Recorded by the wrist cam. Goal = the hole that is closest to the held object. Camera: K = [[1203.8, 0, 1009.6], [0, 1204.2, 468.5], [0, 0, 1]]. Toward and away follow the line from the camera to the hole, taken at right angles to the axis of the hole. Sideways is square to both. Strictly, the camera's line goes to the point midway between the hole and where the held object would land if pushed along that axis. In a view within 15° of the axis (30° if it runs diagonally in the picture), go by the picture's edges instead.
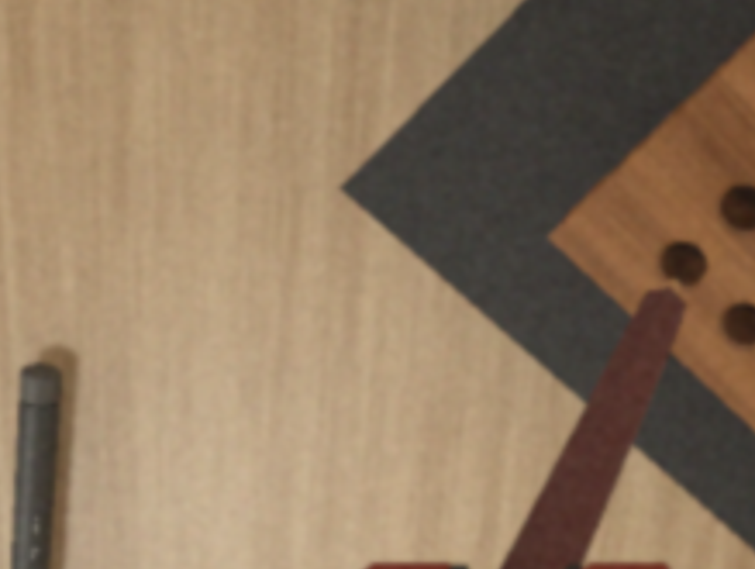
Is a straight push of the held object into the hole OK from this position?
Yes. It's lined up and straight, so slide it straight in.
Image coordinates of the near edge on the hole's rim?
(692, 244)
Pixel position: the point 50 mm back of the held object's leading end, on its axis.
(628, 383)
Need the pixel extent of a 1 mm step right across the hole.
5.7
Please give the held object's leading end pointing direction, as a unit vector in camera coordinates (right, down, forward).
[-0.11, -0.44, 0.89]
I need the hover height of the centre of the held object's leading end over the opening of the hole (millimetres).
8.6 mm
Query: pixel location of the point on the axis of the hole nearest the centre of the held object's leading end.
(677, 278)
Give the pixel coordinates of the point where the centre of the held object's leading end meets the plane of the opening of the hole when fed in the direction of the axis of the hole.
(683, 265)
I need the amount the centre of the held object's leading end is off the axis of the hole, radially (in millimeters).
0.2 mm
